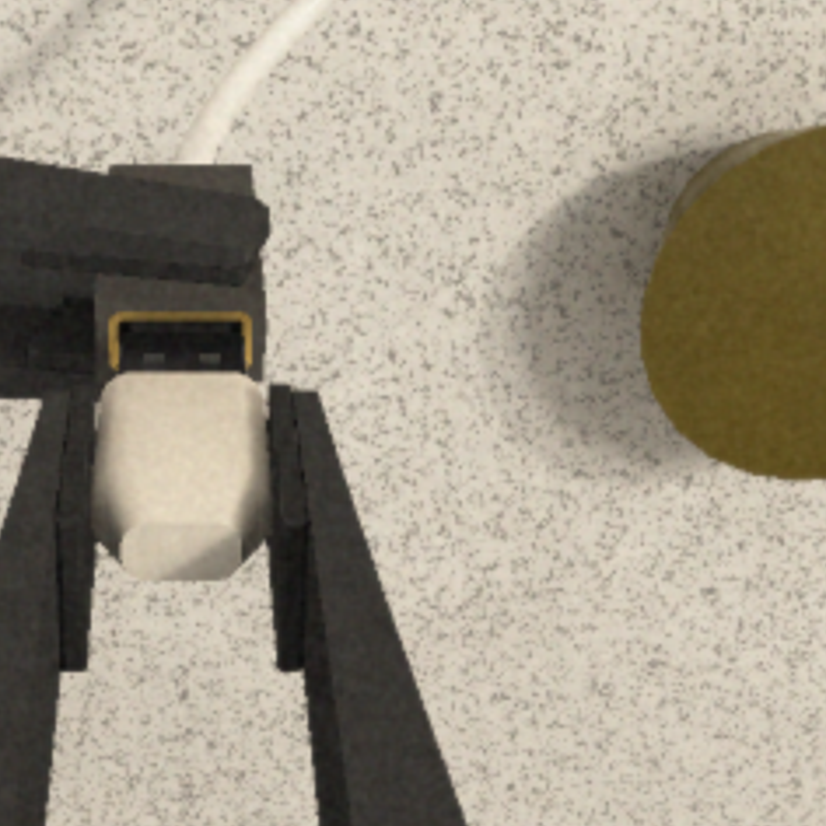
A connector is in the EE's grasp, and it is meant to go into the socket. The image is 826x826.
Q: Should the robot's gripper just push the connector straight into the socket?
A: Yes. It's lined up and straight, so slide it straight in.

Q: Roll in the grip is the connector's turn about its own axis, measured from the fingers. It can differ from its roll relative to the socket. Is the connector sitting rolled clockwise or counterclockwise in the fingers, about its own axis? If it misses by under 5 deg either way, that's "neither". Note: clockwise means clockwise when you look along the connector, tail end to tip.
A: neither
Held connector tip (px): (182, 352)
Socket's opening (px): (180, 342)
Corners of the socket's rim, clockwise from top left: (117, 320), (243, 320), (242, 364), (118, 364)
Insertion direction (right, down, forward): [-0.01, -0.45, 0.89]
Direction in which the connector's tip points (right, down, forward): [-0.01, -0.45, 0.89]
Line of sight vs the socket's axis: 25.7 deg
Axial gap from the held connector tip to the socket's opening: 2 mm
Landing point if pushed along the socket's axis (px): (182, 342)
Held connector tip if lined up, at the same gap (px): (180, 352)
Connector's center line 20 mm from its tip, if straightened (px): (182, 453)
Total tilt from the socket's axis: 0.2 deg
